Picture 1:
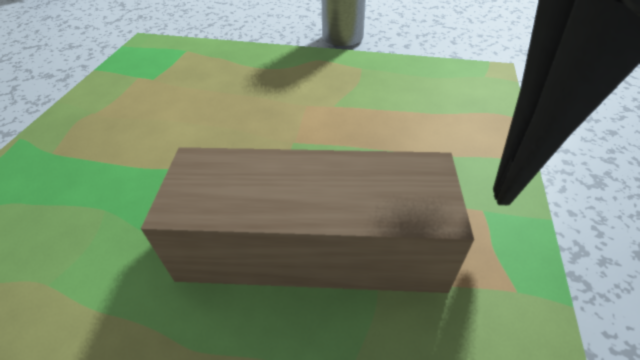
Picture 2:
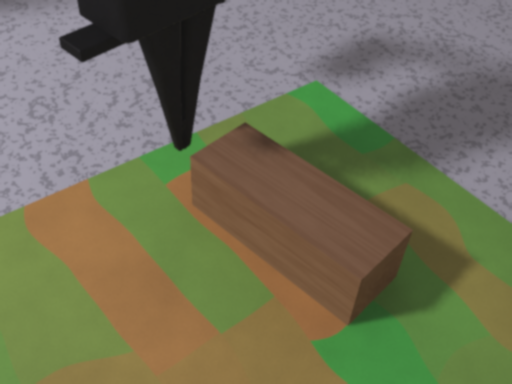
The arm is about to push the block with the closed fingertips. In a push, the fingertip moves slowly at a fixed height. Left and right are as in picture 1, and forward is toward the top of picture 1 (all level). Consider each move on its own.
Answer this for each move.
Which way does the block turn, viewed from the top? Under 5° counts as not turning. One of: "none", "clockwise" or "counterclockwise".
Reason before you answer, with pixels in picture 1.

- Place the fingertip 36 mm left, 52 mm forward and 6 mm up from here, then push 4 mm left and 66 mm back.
Center of mass: (310, 218)
Path: (397, 112) to (411, 217)
Looking along the push, its line passes 40 mm left of the center of mass.
Pushing on the left turns it clockwise.
Answer: clockwise

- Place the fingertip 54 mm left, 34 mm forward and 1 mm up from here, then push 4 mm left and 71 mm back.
Center of mass: (310, 218)
Path: (365, 144) to (369, 278)
Looking along the push, its line passes 24 mm left of the center of mass.
Pushing on the left turns it clockwise.
Answer: clockwise

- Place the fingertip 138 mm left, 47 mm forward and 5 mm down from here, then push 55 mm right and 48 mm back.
Center of mass: (310, 218)
Path: (199, 141) to (302, 212)
The line of the push goes through the center of mass.
The fingertip meets that side 52° from head-on, so it slides along it, and the force ends up right of the center of mass.
That turns it counterclockwise.
Answer: counterclockwise
